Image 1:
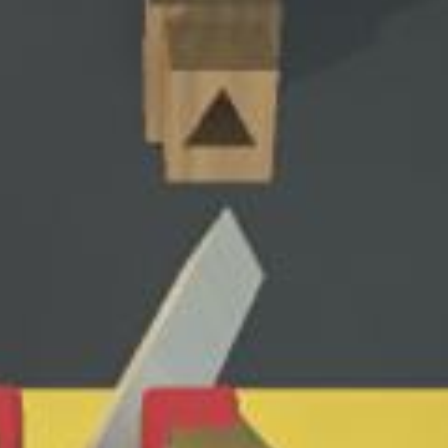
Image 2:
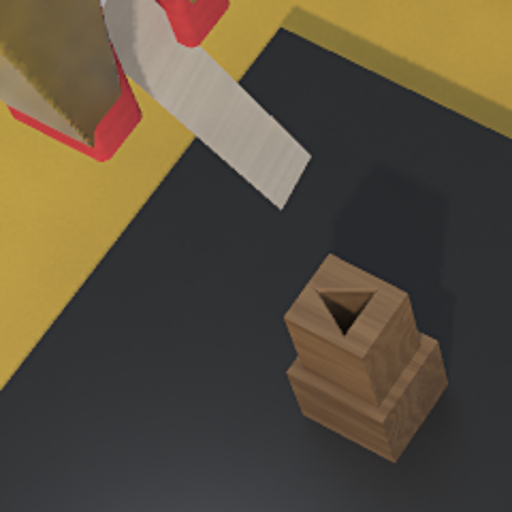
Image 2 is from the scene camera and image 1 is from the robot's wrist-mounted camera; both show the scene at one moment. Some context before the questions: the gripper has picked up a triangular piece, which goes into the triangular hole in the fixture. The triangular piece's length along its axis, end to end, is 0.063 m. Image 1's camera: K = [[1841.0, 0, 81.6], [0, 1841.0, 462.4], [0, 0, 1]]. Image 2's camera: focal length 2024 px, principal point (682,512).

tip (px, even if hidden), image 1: (226,247)
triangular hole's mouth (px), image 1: (221,127)
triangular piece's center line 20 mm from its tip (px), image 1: (181,333)
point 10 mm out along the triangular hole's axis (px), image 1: (226,159)
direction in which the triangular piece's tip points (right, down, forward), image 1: [0.28, -0.51, 0.81]
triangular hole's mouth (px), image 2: (345,305)
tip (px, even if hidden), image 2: (282,176)
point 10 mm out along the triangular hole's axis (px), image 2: (335,273)
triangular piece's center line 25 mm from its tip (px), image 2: (215,114)
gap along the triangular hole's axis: 38 mm
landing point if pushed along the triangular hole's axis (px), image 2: (327,309)
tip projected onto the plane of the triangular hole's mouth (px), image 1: (205,110)
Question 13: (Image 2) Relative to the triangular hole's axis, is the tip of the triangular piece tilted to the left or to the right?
right
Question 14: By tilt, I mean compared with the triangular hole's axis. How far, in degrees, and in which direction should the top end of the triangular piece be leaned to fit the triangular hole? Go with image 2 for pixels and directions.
13° to the right
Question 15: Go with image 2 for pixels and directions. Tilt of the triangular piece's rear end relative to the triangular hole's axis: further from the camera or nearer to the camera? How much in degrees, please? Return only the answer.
nearer, 10°
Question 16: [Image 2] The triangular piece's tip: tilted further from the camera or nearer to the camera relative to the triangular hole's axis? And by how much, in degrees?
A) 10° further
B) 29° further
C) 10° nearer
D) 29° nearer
A
